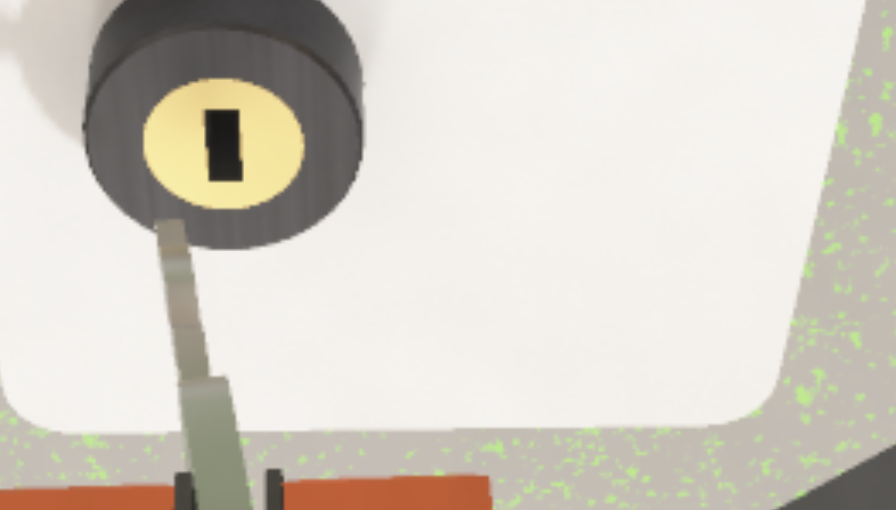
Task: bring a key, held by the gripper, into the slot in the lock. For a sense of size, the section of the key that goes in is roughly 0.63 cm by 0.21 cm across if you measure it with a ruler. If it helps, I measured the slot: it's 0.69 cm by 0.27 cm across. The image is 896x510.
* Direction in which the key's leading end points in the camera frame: [-0.16, -0.77, 0.61]
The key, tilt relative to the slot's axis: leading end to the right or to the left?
Left
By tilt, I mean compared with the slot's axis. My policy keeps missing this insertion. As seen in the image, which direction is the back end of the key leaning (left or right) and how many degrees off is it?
Right, 9 degrees
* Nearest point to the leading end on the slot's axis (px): (220, 212)
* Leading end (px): (169, 229)
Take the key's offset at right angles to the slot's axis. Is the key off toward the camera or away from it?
away
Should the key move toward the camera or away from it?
toward
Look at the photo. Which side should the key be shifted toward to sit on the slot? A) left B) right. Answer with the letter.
B
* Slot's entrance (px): (223, 145)
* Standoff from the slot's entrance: 7.9 mm
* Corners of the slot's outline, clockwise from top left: (202, 108), (238, 108), (243, 181), (208, 181)
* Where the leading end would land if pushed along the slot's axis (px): (174, 162)
